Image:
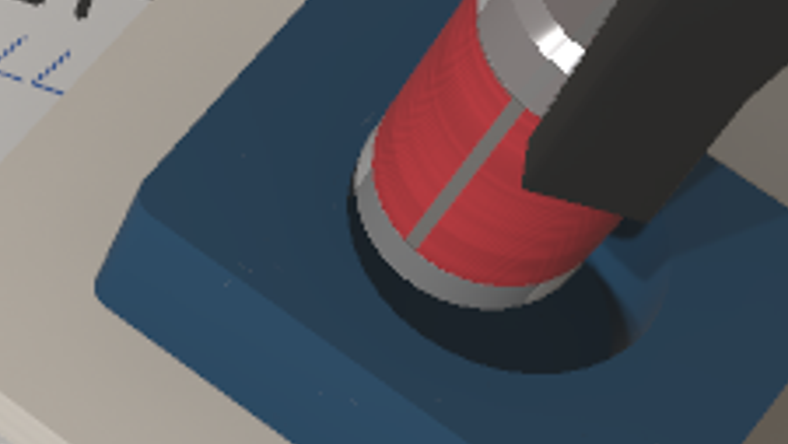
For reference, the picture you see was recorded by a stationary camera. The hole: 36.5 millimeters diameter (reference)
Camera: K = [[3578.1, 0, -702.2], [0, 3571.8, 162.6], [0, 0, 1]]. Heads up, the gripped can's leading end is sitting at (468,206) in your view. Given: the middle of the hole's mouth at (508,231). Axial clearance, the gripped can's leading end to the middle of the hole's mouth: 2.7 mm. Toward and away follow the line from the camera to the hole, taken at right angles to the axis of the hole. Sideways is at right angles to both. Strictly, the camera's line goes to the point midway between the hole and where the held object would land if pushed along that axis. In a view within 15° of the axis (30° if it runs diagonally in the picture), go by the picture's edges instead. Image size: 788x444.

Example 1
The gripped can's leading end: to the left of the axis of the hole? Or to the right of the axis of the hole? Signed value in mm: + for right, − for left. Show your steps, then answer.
Bottom at (468,206), hole at (508,231)
Gap along the axis ≈ 2.7 mm
Pushed straight in, it lands at (461,218)
Its miss has a component of 46.8 px left
Scale that way ≈ 9.23 px/mm
Offset = 46.8 / 9.23 = 5.1 mm
So: -5.1

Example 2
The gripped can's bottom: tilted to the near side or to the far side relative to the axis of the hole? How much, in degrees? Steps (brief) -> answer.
If it were straight, the gripped can would be seen about 36° from end-on
It's seen about 30° from end-on
Its top leans 36 - 30 = 6° to the near side, so its bottom points to the far side
So: Far side, 6 degrees

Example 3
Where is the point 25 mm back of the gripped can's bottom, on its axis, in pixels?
(542,112)

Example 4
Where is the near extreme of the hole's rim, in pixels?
(435,343)

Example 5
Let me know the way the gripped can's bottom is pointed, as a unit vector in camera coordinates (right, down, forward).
[-0.01, 0.41, 0.91]

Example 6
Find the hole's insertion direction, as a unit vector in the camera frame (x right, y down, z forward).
[-0.04, 0.51, 0.86]

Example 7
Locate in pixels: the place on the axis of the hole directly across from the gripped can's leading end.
(516,219)
